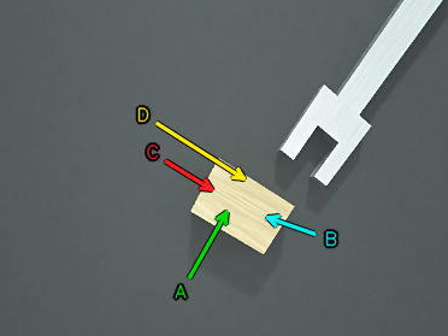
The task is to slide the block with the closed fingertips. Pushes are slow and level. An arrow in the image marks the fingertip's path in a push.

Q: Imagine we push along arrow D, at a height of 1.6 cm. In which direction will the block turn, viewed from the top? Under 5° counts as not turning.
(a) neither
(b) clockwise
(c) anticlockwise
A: b
